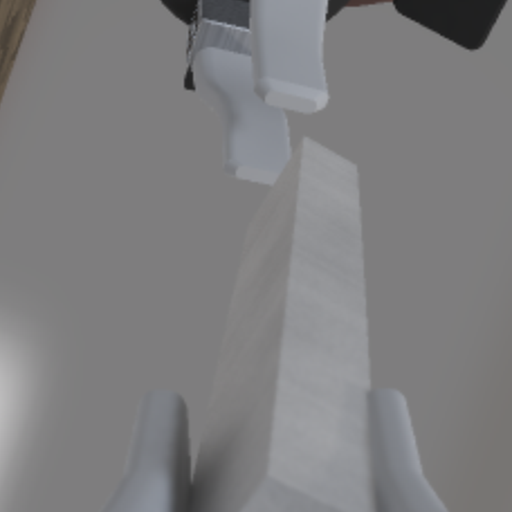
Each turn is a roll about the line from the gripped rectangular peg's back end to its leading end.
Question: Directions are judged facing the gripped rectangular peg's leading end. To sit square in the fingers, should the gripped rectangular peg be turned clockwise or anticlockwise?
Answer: clockwise
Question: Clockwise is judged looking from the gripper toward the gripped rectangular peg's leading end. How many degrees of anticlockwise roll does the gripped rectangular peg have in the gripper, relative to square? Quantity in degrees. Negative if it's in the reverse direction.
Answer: -30
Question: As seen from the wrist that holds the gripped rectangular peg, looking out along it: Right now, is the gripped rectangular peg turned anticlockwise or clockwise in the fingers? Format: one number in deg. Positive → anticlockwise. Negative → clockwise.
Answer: -30
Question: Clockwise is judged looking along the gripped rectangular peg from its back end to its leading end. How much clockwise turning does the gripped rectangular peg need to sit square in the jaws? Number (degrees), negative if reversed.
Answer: -30
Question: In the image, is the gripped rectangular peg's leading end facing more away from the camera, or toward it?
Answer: away
